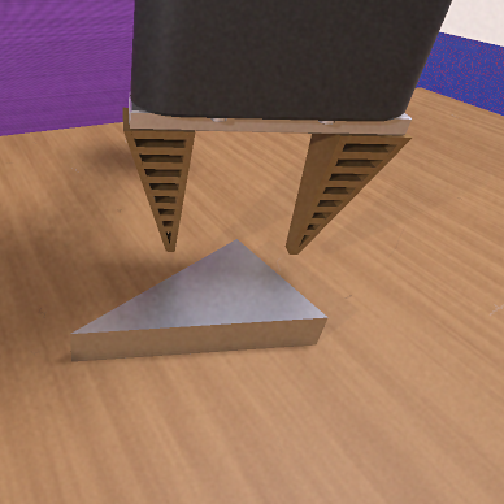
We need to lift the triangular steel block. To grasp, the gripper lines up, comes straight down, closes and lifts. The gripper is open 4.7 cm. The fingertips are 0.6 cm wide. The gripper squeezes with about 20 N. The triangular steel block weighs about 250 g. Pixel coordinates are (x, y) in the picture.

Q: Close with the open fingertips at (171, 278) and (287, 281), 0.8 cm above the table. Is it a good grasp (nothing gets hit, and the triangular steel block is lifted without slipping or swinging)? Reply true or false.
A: false
